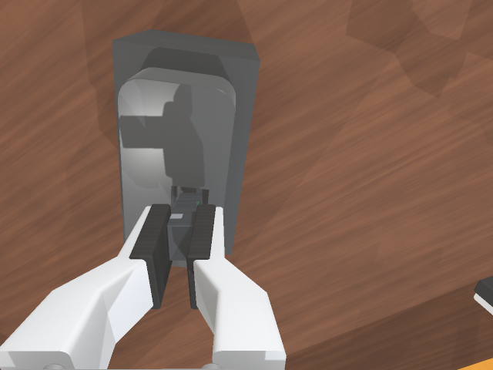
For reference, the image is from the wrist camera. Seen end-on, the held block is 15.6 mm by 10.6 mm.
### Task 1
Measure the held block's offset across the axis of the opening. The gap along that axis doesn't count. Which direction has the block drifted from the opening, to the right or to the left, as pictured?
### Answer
It has drifted to the right.

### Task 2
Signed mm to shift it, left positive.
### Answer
1.4 mm

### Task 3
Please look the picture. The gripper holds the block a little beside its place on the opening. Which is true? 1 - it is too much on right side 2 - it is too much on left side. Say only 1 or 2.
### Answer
1

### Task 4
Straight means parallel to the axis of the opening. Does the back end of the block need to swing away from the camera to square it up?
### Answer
Yes

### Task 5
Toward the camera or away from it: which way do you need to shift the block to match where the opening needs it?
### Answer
Away

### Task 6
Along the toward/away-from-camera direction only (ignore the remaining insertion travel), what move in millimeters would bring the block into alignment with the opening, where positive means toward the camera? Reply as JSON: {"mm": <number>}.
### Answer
{"mm": -1.4}

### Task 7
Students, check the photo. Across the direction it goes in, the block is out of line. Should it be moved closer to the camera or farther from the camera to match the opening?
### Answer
Farther

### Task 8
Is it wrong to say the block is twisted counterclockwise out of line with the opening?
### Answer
No
